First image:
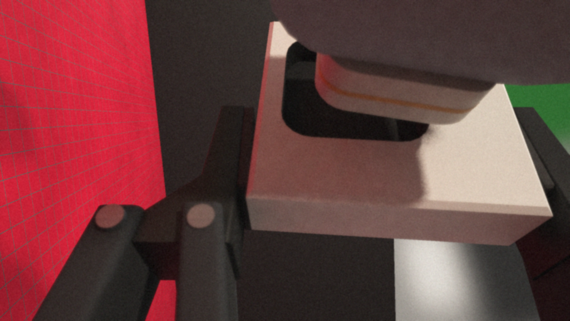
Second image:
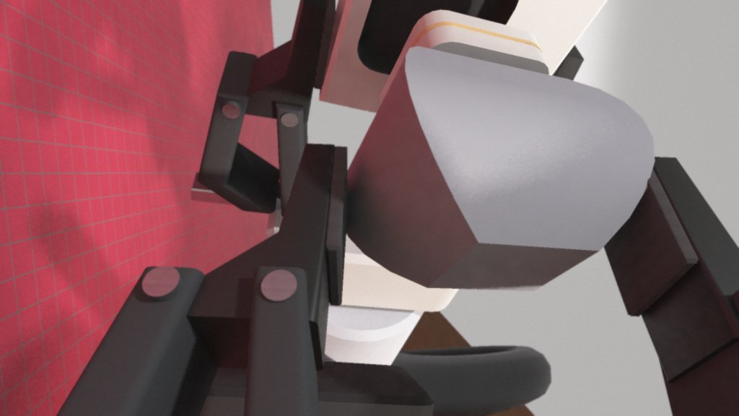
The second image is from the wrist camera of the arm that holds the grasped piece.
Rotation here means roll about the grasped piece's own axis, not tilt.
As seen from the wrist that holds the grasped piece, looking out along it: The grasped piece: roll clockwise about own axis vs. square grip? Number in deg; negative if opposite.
+18

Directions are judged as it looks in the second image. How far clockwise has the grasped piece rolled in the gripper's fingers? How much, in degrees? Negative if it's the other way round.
+18

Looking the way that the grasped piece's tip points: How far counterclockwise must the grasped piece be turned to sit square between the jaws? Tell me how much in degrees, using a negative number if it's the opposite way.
+18
